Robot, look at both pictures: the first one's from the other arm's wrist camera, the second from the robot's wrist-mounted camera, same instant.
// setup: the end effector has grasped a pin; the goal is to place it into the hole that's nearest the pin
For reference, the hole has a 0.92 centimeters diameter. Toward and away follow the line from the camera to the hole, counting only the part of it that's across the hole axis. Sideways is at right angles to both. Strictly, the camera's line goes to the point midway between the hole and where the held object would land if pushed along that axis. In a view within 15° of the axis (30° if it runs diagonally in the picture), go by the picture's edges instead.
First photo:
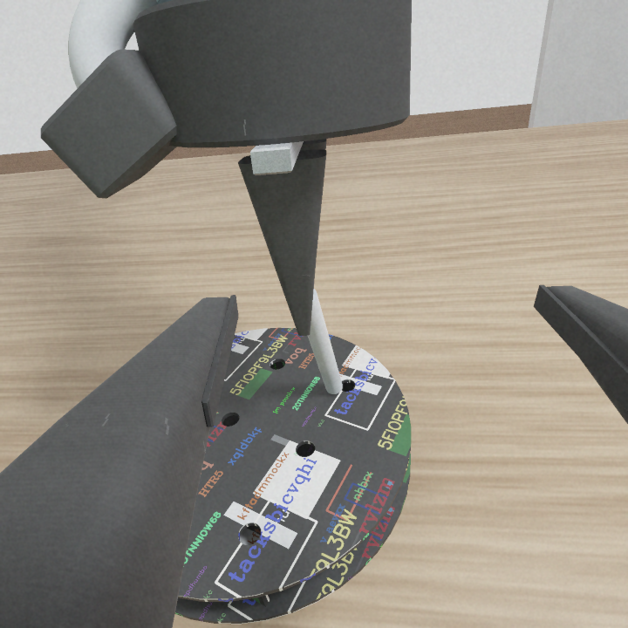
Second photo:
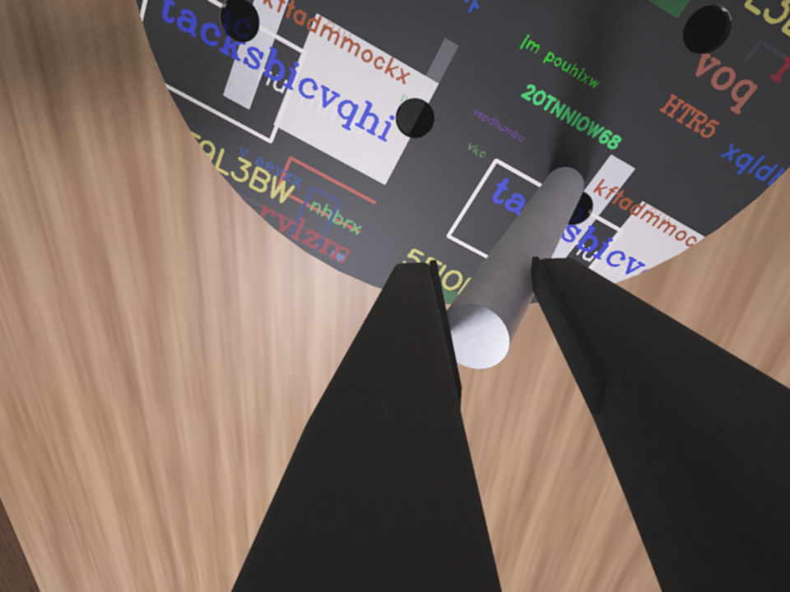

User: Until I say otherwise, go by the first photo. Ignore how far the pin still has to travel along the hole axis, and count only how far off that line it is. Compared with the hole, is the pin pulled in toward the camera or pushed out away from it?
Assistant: Pulled in
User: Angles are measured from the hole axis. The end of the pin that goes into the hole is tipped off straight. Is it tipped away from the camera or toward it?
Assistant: away
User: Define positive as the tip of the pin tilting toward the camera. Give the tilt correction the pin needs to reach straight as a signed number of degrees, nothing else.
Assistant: 16.7
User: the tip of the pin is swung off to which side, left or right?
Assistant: right
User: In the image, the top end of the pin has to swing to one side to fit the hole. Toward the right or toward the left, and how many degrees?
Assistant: Toward the right, 4.5°
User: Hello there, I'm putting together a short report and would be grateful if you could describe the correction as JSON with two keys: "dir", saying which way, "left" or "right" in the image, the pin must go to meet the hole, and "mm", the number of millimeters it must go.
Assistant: {"dir": "right", "mm": 6.7}
